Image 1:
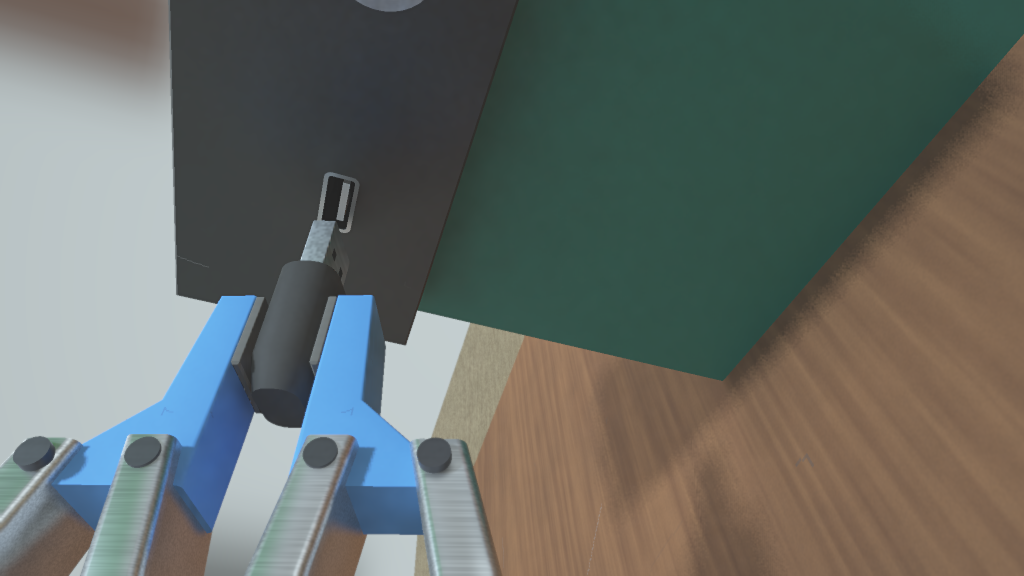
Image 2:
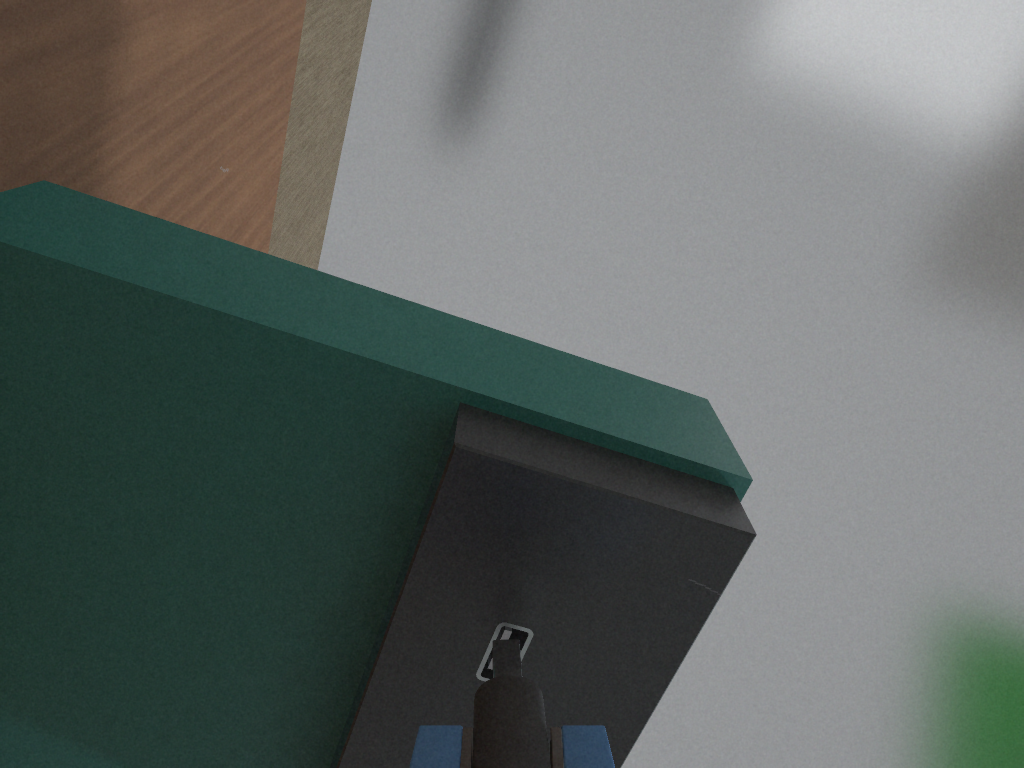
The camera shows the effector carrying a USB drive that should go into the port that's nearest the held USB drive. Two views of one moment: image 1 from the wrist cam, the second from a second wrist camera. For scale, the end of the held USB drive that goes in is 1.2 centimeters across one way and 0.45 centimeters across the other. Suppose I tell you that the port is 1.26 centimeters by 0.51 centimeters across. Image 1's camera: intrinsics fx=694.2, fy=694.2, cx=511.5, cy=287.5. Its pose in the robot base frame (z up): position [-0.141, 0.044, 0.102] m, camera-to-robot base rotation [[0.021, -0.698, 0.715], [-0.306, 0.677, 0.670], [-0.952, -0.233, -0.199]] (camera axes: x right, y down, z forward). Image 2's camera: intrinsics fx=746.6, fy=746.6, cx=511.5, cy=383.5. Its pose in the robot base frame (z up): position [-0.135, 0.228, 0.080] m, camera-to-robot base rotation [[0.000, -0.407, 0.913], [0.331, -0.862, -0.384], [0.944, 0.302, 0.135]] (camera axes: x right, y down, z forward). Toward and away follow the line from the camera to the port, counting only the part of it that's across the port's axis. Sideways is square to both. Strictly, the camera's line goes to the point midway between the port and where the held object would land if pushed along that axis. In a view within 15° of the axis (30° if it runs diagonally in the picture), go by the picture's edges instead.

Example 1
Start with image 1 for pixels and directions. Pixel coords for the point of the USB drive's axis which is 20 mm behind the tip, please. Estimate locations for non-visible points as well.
[307, 325]
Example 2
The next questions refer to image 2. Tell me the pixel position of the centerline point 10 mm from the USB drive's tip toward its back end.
[508, 711]
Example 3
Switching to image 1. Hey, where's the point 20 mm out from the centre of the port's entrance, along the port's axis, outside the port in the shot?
[315, 272]
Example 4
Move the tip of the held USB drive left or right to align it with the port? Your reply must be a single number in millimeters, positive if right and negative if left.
-1
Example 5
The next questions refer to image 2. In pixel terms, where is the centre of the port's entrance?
[504, 654]
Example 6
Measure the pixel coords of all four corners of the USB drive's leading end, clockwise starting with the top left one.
[492, 639], [519, 638], [519, 698], [493, 698]
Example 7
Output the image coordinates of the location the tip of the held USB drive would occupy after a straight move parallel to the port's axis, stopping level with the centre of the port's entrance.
[506, 638]
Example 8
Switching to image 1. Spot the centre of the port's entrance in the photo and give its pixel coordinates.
[337, 203]
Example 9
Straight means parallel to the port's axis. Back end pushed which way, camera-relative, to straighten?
Toward the camera.
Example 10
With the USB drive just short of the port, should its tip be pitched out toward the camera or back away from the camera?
Back away from the camera
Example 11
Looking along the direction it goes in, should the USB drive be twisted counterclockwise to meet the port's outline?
No.
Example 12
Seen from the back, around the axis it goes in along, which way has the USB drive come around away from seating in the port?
Counterclockwise
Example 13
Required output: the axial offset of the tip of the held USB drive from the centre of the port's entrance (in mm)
7
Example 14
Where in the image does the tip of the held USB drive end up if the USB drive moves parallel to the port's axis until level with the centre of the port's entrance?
[339, 218]
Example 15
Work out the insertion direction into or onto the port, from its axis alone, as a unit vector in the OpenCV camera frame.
[0.02, -0.70, 0.72]
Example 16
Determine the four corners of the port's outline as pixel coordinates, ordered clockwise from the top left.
[328, 175], [355, 182], [346, 230], [320, 224]
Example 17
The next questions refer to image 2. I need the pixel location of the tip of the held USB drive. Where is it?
[506, 668]
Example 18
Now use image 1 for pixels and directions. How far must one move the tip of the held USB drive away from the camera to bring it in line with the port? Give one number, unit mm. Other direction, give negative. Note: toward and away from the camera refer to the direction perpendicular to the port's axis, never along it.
-4
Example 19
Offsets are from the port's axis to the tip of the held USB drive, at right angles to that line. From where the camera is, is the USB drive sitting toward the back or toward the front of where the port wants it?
back
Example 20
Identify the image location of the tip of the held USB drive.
[332, 241]
